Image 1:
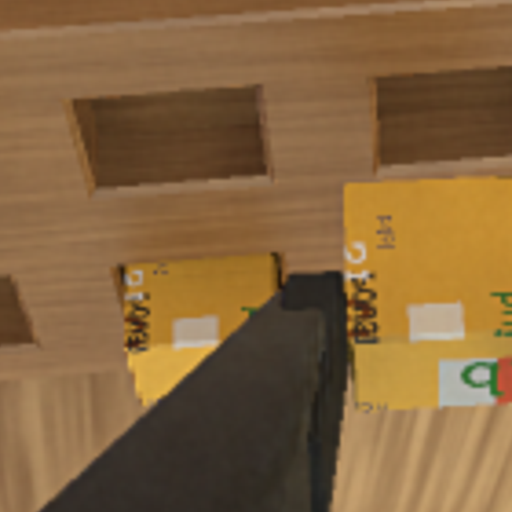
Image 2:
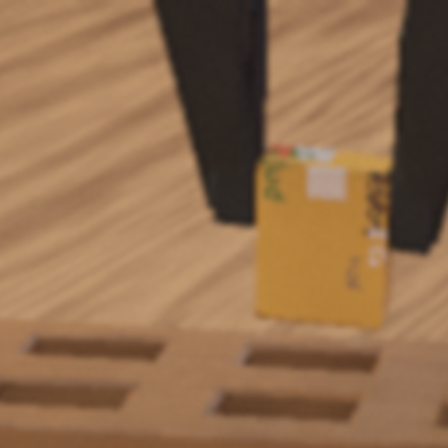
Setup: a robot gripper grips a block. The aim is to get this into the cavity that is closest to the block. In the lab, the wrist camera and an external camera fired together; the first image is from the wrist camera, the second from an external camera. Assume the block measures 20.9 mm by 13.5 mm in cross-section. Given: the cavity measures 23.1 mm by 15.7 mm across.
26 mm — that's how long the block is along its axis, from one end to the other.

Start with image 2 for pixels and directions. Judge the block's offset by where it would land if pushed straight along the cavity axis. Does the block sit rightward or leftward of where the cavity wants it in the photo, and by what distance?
Rightward, 6.6 mm
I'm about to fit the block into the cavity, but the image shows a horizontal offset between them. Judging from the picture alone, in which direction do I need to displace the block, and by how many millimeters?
Left, 6.6 mm.
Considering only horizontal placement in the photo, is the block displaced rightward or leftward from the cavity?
It's displaced rightward.
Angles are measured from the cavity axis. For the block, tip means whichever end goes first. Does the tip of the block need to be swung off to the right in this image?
Yes.
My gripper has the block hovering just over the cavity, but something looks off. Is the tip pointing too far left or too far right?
Too far left.
